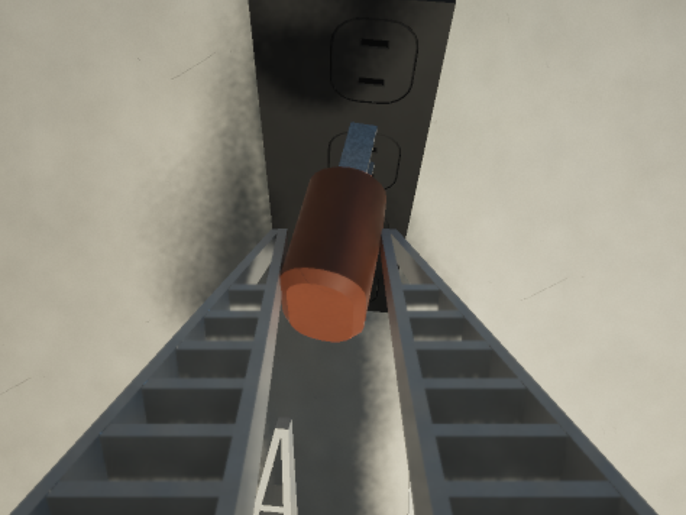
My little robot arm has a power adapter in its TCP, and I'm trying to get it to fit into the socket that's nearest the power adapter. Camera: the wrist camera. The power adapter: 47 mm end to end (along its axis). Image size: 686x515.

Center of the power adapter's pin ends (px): [363, 143]
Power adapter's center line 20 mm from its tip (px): [347, 207]
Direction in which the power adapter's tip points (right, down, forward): [0.21, -0.76, 0.61]
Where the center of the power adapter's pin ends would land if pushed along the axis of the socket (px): [369, 76]
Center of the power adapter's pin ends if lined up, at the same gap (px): [366, 130]
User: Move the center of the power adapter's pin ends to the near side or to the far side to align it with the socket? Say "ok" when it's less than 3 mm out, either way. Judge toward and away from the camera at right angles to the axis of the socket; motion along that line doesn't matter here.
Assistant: Near side
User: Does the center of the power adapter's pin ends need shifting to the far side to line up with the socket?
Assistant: No
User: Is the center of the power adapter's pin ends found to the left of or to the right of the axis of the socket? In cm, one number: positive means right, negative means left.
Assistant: 0.0
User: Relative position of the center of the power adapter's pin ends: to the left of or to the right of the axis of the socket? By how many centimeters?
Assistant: 0.0 cm
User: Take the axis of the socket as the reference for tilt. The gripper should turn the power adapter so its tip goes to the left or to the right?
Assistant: So the tip goes to the left.
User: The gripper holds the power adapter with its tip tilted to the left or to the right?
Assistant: The tip is tilted to the right.
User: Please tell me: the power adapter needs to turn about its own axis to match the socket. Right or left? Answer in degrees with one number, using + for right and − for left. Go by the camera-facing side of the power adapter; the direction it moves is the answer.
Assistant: +1
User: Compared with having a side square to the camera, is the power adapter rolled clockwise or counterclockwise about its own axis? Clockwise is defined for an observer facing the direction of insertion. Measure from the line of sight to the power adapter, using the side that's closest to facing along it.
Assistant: Counterclockwise
